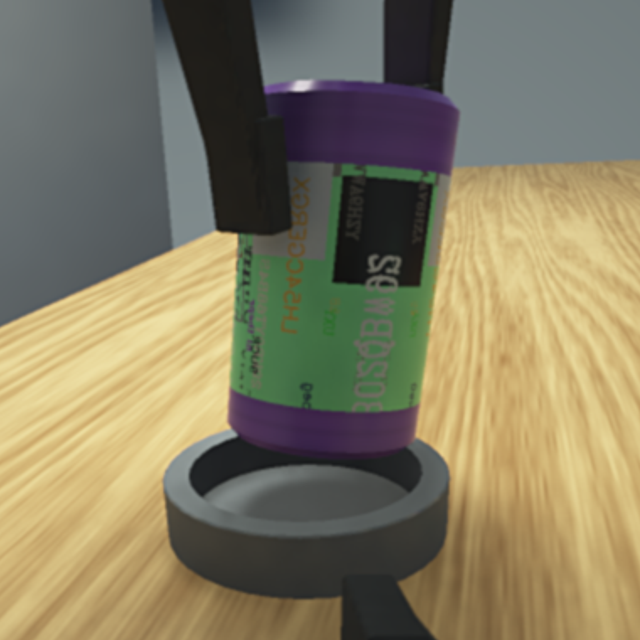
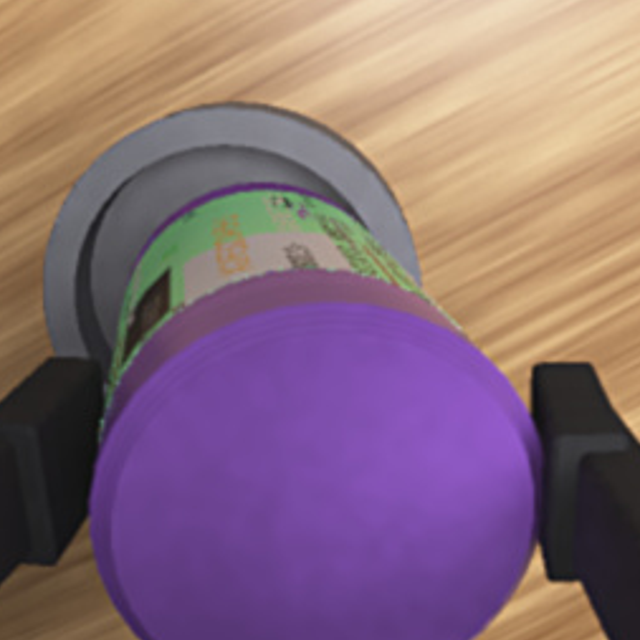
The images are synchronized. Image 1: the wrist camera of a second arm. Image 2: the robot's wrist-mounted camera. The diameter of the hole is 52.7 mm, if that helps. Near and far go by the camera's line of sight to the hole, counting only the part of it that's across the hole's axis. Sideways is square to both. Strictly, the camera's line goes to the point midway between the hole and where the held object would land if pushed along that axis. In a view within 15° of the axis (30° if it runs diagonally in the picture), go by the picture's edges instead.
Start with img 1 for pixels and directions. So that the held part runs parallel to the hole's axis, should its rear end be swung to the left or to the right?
left
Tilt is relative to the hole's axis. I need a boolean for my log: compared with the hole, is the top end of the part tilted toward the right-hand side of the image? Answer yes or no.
yes
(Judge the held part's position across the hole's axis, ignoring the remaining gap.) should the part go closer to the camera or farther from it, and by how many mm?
closer to the camera, 4.4 mm
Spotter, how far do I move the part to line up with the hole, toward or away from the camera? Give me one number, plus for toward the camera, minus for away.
+4.4 mm
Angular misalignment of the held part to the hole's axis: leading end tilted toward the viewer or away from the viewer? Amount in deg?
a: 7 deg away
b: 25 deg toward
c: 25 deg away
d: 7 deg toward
d
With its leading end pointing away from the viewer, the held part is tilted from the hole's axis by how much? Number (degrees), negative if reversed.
-7
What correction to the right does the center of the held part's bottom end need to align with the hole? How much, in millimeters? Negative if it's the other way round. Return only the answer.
-3.7
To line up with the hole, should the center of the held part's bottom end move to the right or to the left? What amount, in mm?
left, 3.7 mm
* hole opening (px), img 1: (303, 467)
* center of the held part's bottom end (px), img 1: (319, 434)
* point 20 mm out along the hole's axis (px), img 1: (301, 383)
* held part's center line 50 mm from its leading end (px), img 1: (342, 204)
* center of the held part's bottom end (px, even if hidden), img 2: (259, 314)
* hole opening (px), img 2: (227, 304)
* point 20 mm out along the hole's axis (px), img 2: (211, 342)
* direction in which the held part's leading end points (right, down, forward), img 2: [-0.25, -0.21, 0.94]
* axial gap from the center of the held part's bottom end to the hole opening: 6.1 mm
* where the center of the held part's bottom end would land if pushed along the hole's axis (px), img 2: (262, 303)
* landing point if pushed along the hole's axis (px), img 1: (319, 459)
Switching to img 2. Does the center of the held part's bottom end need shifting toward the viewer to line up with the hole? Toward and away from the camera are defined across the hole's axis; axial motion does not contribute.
no
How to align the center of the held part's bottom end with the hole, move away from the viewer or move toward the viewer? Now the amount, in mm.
away, 2.2 mm
